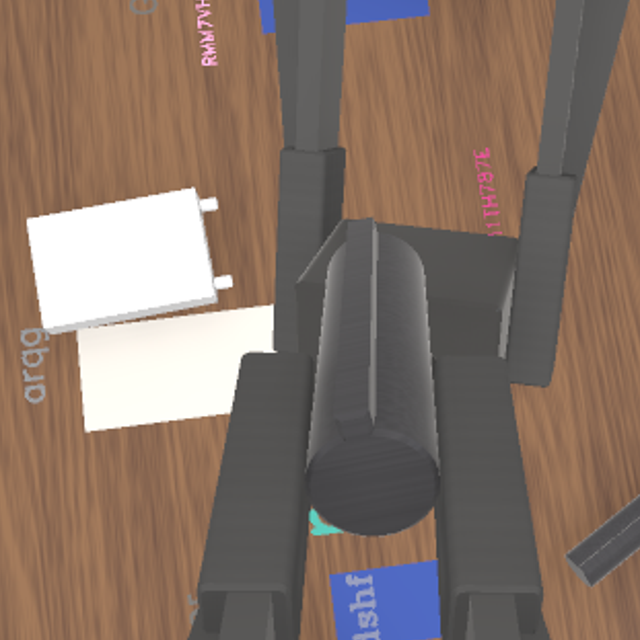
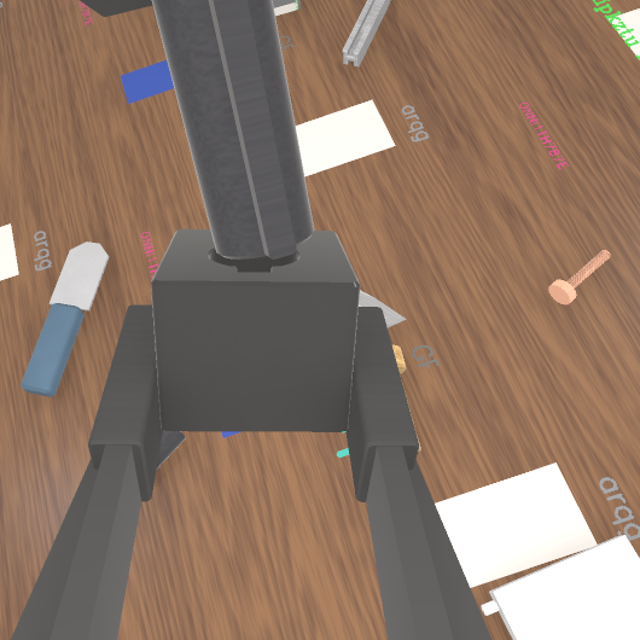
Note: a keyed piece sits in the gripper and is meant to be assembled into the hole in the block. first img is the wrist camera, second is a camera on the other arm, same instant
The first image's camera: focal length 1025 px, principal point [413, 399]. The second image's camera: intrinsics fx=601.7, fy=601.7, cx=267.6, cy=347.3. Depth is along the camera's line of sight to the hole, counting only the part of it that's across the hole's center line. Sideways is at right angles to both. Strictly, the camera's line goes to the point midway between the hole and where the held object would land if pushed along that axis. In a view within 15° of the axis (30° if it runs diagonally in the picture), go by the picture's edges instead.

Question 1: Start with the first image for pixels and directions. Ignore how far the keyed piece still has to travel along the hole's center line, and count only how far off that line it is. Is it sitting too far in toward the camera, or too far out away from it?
Too far in toward the camera
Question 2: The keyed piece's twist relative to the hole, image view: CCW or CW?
CCW
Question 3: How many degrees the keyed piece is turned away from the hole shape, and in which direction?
14° counterclockwise
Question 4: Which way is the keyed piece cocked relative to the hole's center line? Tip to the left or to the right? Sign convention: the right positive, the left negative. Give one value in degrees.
-12
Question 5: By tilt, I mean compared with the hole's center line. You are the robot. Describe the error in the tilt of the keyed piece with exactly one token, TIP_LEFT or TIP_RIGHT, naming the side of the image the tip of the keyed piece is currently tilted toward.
TIP_LEFT
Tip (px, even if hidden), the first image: [375, 276]
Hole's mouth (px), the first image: [395, 381]
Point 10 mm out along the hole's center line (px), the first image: [383, 409]
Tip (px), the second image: [265, 242]
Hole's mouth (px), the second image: [254, 254]
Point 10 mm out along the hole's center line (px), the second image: [254, 205]
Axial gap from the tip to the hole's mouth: 9.4 mm
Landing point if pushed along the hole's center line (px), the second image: [264, 297]
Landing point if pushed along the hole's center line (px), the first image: [388, 253]
